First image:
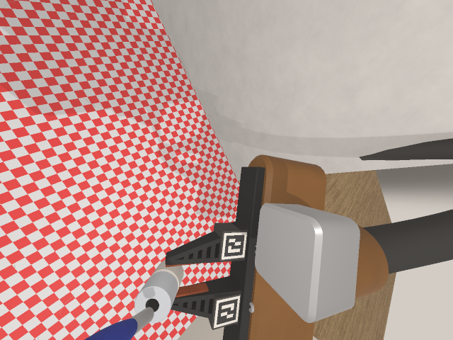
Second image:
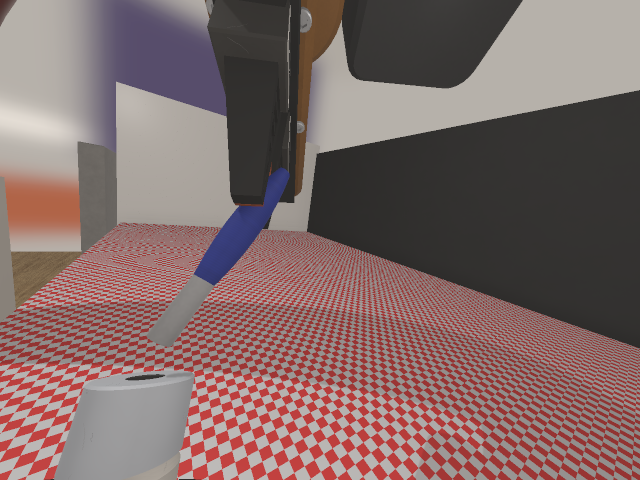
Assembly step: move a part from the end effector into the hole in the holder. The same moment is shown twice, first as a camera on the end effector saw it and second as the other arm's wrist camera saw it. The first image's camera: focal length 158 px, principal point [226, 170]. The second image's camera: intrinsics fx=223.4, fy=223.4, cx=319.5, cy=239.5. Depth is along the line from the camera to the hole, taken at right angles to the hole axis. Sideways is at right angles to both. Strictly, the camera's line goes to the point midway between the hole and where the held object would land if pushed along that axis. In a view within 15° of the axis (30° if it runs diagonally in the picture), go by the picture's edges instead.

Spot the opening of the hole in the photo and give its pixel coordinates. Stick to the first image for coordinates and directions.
[152, 305]

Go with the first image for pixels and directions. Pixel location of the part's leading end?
[148, 314]

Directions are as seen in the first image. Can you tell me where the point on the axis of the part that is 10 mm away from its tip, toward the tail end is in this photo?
[134, 324]

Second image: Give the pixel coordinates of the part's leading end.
[159, 340]

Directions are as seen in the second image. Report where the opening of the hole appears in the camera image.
[146, 377]

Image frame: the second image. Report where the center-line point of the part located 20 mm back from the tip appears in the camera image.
[224, 253]

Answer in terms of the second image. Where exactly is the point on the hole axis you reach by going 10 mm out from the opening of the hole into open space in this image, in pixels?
[160, 318]

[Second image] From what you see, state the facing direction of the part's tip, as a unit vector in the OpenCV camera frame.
[-0.44, 0.80, -0.41]

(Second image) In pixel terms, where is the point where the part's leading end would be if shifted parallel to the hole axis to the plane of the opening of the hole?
[150, 377]

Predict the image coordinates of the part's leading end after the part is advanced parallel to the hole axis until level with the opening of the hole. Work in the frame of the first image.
[154, 302]

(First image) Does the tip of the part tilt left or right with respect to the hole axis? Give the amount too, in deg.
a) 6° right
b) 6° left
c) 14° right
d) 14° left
c

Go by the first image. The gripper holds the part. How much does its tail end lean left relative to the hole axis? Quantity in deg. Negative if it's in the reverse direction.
+14

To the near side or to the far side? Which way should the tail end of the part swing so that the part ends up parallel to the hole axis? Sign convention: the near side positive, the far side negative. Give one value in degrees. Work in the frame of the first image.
-23

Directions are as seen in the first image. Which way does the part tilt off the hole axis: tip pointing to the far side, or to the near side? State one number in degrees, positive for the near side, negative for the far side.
-23

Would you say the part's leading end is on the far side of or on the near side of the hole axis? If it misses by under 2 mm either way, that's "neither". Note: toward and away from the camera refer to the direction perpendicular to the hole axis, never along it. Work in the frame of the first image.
neither

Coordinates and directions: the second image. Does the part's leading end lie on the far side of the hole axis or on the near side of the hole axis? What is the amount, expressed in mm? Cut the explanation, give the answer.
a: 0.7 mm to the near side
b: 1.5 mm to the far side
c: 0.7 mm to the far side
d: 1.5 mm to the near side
d
